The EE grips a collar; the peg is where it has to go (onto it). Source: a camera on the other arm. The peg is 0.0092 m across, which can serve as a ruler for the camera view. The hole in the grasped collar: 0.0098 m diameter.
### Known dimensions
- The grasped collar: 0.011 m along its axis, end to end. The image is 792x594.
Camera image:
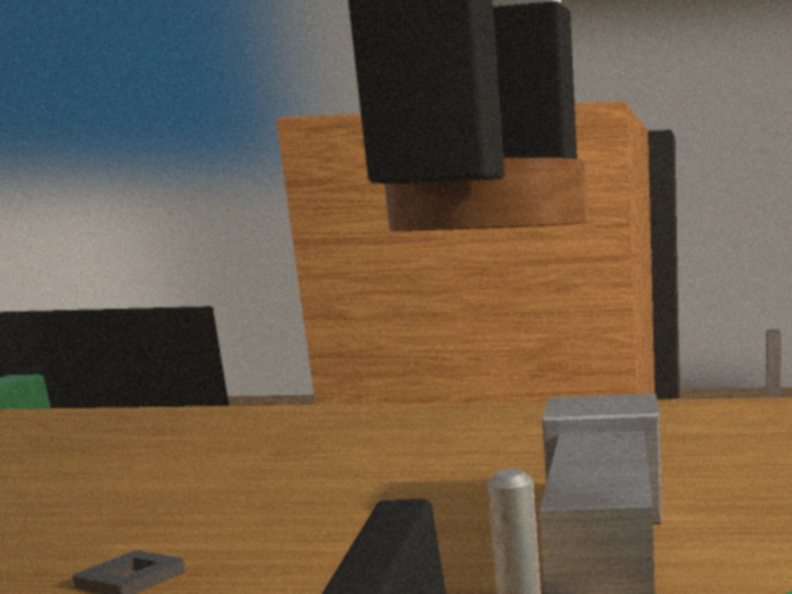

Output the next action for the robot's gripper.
It's lined up and straight, so slide it straight on.
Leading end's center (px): x=490, y=227
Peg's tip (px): x=509, y=473
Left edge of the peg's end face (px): x=495, y=474
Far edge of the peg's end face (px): x=509, y=469
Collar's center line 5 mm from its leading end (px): x=488, y=199
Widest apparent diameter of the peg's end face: 28 px
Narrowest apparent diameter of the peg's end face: 8 px
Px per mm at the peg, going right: 5.0
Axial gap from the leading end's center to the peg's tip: 47.9 mm
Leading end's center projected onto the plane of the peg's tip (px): x=508, y=473
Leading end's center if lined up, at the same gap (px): x=490, y=227
